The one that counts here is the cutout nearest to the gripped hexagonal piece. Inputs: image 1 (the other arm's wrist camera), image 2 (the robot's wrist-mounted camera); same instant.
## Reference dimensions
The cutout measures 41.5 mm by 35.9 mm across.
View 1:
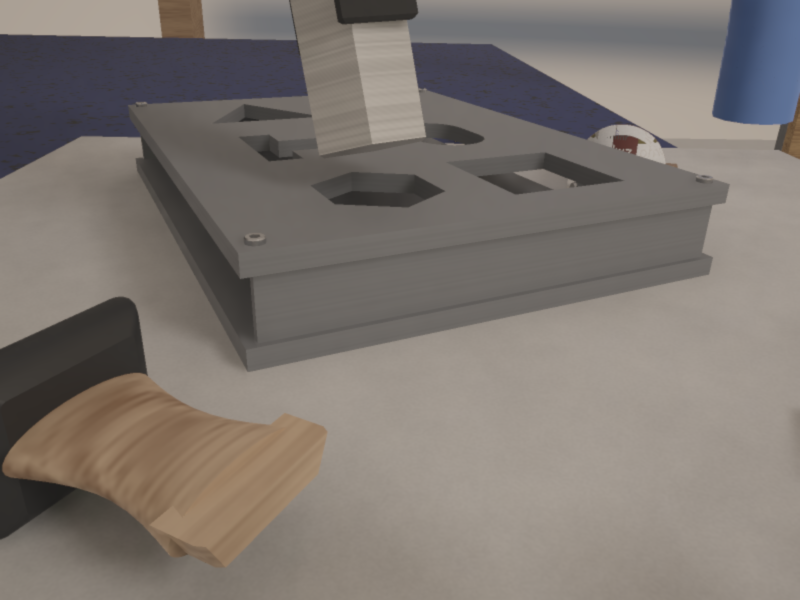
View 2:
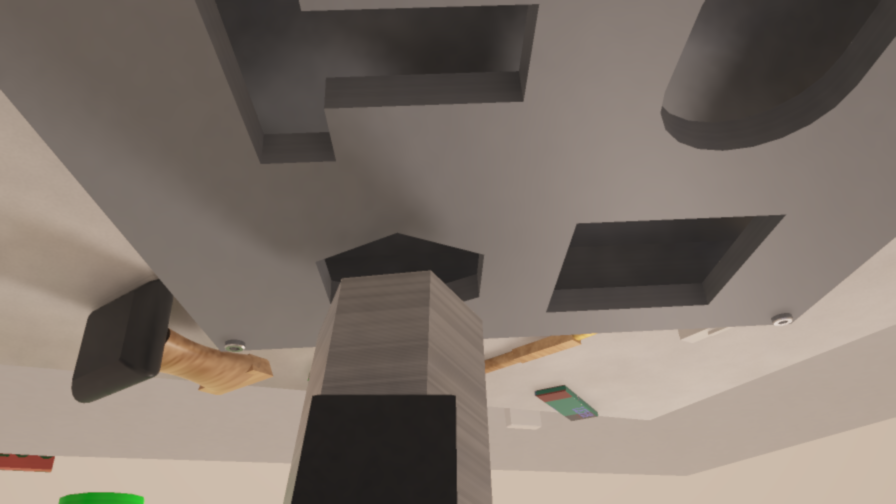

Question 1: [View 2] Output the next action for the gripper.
Tilt the gripped hexagonal piece's rear end 4.1 degrees right and 18.9 degrees away from the camera, pivoting on its leading end. Turn it 23.1 degrees counterclockwise, as seen from its rear end. Then guide it straight in.
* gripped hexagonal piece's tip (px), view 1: (372, 148)
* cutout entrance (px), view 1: (377, 188)
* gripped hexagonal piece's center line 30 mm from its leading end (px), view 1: (354, 44)
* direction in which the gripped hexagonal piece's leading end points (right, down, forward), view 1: [0.17, 0.97, 0.16]
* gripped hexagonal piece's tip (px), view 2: (399, 326)
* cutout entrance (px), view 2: (402, 280)
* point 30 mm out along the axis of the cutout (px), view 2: (405, 411)
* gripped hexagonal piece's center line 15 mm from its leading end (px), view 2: (395, 383)
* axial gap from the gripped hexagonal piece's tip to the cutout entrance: 12.0 mm
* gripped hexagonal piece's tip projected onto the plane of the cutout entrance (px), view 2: (398, 277)
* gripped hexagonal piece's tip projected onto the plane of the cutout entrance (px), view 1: (372, 187)
